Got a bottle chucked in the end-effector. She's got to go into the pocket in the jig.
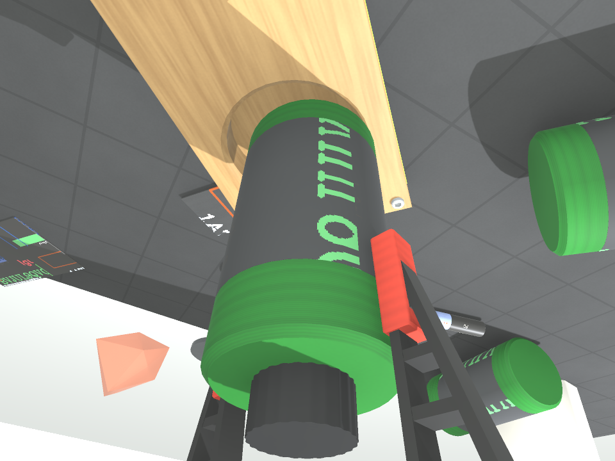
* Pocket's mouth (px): [295, 149]
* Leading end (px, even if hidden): [311, 154]
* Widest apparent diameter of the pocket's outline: 138 px
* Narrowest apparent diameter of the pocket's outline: 114 px
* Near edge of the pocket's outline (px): [295, 85]
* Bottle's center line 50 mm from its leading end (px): [308, 252]
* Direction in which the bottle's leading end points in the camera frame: [0.03, -0.72, 0.70]
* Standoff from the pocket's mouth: 1 mm
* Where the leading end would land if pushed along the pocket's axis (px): [311, 152]
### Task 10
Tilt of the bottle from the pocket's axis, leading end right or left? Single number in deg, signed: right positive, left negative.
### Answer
+2
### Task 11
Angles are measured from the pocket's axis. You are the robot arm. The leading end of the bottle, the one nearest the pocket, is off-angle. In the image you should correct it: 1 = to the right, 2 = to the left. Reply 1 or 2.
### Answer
2
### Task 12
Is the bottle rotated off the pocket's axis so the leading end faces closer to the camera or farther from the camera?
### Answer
Farther
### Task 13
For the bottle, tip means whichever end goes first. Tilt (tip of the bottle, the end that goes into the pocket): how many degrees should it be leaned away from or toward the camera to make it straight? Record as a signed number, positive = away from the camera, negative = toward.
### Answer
-2°
